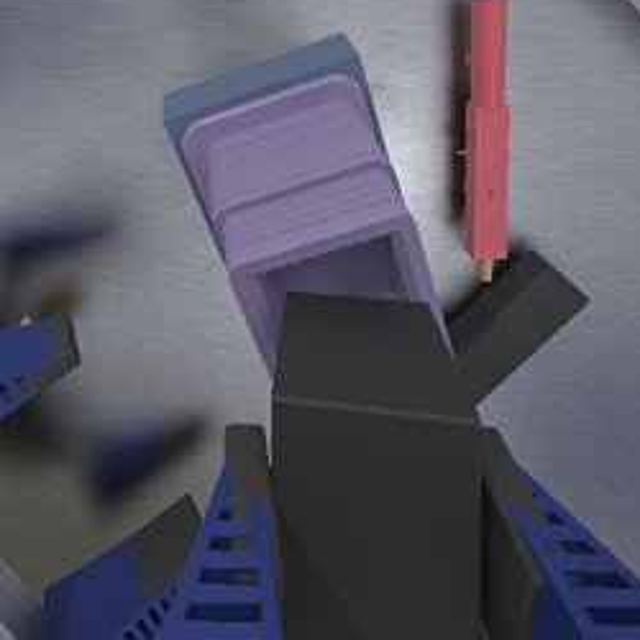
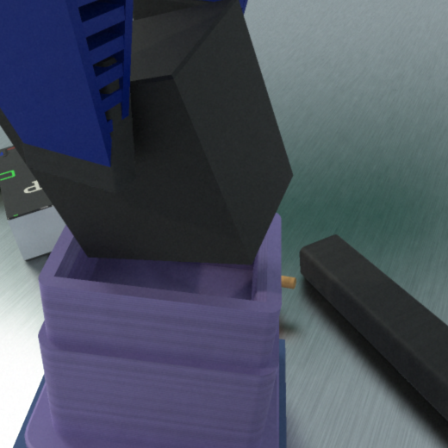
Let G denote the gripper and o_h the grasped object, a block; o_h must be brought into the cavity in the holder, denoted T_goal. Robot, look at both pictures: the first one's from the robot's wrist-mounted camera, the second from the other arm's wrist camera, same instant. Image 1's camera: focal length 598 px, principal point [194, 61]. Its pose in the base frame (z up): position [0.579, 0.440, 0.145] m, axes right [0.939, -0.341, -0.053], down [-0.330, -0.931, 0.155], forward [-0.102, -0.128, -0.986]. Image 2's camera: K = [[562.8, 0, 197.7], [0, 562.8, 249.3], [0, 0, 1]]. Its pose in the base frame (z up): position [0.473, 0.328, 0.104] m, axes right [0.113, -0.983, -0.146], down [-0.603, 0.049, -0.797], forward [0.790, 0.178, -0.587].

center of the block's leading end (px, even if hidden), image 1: [355, 399]
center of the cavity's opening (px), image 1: [351, 338]
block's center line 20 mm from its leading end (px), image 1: [362, 465]
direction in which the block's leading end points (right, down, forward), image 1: [0.21, 0.01, 0.98]
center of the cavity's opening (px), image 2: [170, 244]
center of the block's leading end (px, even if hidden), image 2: [189, 218]
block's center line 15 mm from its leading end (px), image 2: [162, 164]
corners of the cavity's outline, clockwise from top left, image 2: [98, 202], [260, 220], [257, 294], [65, 271]
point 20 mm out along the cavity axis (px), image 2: [173, 170]
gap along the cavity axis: 0.010 m
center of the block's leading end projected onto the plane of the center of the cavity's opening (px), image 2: [187, 254]
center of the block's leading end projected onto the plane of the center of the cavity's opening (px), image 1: [342, 357]

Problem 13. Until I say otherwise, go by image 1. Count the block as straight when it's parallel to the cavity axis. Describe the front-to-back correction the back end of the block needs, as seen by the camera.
Leaning away from the camera

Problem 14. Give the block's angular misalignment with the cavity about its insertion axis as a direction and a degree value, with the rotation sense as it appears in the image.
clockwise 18 deg

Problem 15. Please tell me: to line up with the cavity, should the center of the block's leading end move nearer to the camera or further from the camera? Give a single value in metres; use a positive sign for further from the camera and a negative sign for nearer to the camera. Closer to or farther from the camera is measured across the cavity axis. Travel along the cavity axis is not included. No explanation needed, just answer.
-0.004

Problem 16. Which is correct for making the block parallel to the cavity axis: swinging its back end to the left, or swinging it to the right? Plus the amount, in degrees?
right, 6°

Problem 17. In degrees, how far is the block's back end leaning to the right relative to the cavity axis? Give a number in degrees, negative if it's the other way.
-6
